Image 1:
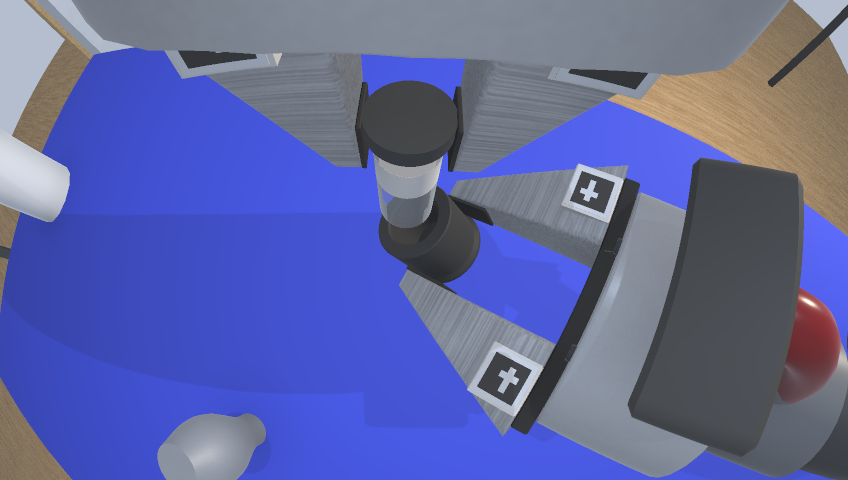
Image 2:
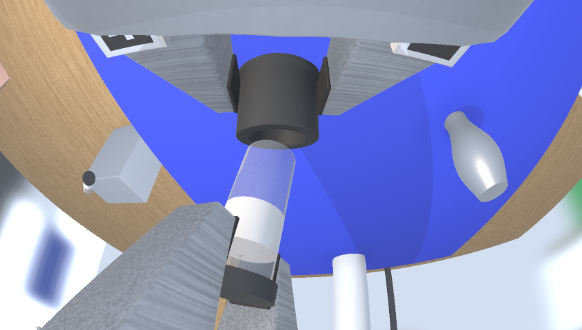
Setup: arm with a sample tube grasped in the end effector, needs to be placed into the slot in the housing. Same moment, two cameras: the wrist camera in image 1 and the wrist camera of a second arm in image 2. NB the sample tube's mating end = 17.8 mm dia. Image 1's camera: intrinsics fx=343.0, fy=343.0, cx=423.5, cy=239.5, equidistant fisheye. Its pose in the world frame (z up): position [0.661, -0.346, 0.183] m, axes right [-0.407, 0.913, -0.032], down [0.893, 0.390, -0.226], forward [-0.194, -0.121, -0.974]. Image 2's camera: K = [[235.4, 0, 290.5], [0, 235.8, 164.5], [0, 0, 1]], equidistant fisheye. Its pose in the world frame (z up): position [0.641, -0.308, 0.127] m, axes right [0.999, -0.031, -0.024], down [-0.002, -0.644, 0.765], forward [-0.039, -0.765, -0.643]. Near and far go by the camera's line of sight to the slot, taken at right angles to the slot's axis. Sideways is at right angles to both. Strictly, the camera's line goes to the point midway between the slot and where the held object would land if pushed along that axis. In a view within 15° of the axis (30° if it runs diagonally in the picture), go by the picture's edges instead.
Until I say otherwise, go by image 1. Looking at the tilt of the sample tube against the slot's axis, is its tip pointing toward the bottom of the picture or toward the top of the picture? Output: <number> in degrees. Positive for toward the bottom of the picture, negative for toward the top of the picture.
18
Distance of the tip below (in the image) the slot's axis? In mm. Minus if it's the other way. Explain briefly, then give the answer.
Tip at (405, 205), slot at (412, 218)
Gap along the axis ≈ 6.7 mm
Pushed straight in, it lands at (415, 213)
Its miss has a component of 5.6 px toward the top of the picture
Scale that way ≈ 2.78 px/mm
Offset = 5.6 / 2.78 = 2.0 mm
So: -2.0
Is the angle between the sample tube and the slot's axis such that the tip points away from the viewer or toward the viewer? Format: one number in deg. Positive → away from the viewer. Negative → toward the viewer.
27
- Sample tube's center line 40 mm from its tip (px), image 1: (408, 137)
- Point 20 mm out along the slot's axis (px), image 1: (381, 191)
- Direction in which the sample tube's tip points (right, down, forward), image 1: [-0.07, 0.32, 0.95]
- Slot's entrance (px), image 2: (277, 139)
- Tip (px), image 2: (271, 156)
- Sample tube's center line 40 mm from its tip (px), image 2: (240, 265)
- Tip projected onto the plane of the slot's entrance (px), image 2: (271, 139)
